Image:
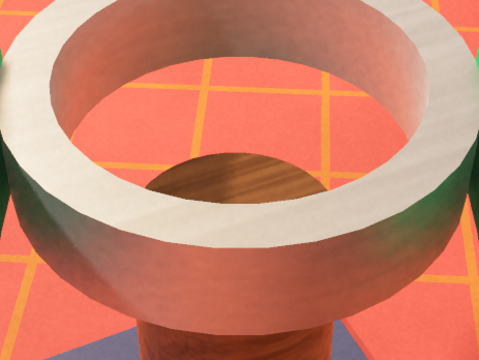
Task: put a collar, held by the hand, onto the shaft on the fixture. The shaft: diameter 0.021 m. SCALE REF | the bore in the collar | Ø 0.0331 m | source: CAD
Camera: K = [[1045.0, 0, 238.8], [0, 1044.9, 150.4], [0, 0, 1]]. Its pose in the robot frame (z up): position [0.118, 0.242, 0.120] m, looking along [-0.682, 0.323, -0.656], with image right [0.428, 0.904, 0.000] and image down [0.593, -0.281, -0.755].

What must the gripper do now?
It's lined up and straight, so slide it straight on.
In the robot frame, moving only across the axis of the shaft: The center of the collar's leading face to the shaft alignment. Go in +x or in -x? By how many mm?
0.6 mm +x
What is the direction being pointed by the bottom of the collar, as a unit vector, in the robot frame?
[0.00, 0.00, -1.00]
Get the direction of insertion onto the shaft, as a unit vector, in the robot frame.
[0.00, 0.00, -1.00]
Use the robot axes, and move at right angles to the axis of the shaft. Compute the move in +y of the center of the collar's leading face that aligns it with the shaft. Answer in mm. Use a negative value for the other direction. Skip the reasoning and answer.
-0.8
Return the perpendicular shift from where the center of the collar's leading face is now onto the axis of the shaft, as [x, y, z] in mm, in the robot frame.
[0.6, -0.8, 0.0]
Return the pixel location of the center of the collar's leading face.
(239, 160)
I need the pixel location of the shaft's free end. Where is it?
(234, 222)
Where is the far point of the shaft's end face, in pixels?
(234, 152)
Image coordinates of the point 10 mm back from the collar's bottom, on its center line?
(239, 74)
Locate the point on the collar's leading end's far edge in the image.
(238, 32)
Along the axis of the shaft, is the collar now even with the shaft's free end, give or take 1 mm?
No
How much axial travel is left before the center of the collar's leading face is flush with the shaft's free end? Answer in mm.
7.5 mm
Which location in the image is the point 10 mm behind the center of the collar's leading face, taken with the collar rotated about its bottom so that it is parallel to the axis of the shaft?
(239, 74)
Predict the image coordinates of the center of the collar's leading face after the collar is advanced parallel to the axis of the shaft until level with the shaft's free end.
(239, 216)
